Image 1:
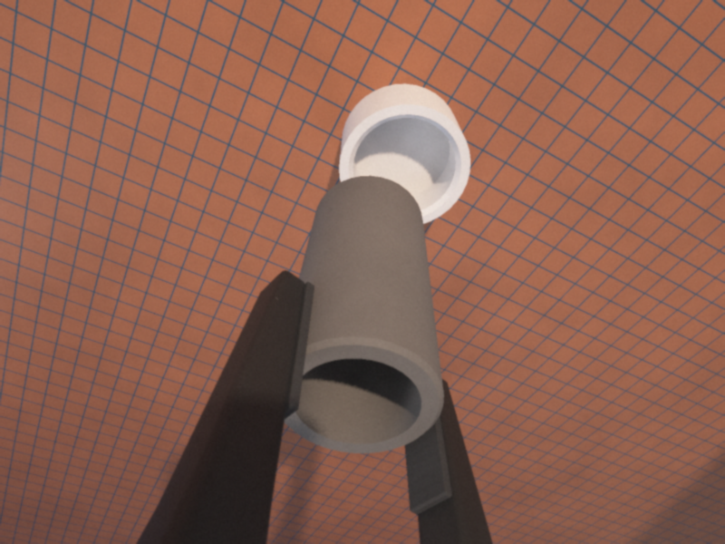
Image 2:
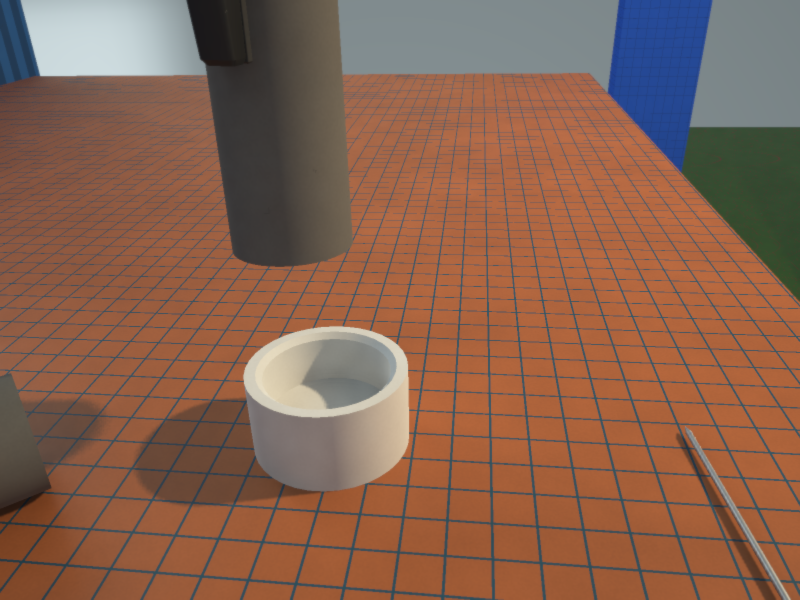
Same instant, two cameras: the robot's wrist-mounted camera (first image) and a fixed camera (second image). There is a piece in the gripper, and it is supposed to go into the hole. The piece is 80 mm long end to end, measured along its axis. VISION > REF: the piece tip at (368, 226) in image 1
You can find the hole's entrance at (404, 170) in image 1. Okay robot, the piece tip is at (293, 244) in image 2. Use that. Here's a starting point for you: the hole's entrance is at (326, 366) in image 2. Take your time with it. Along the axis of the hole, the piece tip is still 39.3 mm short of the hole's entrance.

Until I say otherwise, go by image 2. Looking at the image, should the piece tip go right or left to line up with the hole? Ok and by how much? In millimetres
7.1 mm right
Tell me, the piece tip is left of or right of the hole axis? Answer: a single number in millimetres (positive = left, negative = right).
+7.1
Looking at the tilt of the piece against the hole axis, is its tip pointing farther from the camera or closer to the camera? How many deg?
3° closer
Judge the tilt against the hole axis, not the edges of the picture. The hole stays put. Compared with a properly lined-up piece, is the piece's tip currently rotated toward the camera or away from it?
The tip is rotated 3° toward the camera.
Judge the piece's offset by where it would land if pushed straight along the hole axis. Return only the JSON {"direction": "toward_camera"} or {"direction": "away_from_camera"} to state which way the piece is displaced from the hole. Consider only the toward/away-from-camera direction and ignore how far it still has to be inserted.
{"direction": "away_from_camera"}
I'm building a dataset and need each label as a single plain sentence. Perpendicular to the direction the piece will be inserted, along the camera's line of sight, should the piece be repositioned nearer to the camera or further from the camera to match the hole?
It should be repositioned nearer to the camera.
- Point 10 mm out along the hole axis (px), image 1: (406, 180)
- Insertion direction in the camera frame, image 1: [0.00, -0.58, 0.81]
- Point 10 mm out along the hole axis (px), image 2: (324, 341)
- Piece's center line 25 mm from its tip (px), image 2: (285, 168)
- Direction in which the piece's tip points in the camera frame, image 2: [0.03, 0.90, 0.43]
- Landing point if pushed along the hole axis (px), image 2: (303, 347)
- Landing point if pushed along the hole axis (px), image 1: (367, 179)
